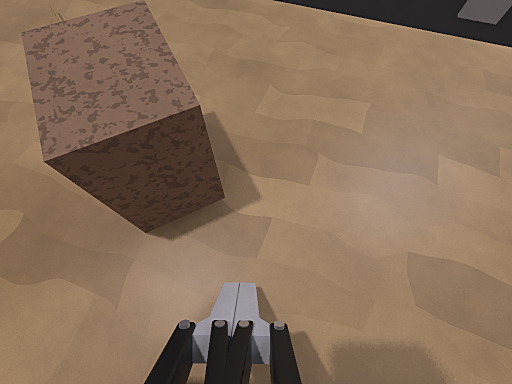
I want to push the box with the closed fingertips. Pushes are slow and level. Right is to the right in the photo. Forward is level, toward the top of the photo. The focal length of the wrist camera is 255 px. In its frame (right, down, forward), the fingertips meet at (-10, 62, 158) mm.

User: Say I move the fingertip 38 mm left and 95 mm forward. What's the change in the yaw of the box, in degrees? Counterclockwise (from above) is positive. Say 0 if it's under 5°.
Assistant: 22
